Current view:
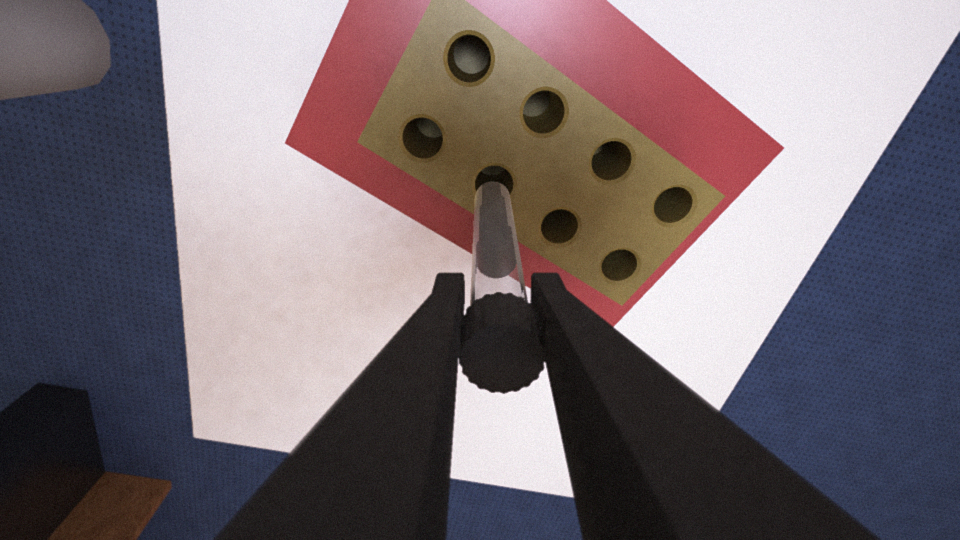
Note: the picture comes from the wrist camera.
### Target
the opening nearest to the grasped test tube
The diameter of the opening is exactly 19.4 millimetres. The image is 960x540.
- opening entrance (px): (494, 185)
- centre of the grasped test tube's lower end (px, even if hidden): (492, 198)
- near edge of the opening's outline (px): (492, 166)
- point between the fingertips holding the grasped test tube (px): (497, 288)
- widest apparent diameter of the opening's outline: 39 px
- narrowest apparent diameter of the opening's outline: 37 px
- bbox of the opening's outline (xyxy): [474, 166, 513, 204]
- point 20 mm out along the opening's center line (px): (495, 198)
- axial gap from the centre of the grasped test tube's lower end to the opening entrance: 18.2 mm
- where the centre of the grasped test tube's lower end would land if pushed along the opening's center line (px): (491, 186)
